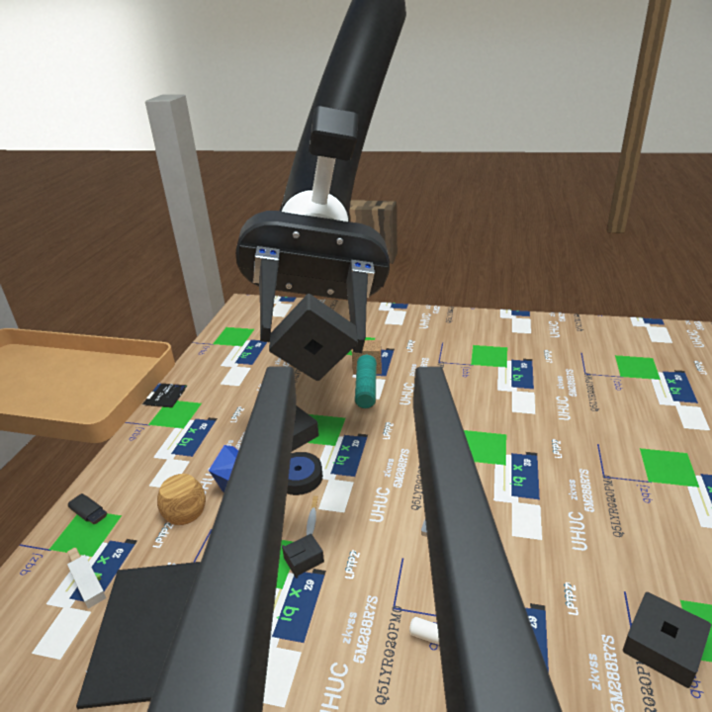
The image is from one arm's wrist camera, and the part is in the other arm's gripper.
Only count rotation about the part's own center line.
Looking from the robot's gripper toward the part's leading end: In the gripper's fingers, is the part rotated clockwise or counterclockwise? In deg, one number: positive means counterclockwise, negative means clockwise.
30.8
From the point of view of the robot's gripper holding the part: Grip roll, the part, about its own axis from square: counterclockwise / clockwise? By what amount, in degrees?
30.8° counterclockwise
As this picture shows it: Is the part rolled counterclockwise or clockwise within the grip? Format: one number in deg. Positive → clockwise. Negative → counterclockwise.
30.8
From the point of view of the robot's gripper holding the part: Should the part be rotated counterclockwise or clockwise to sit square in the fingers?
clockwise
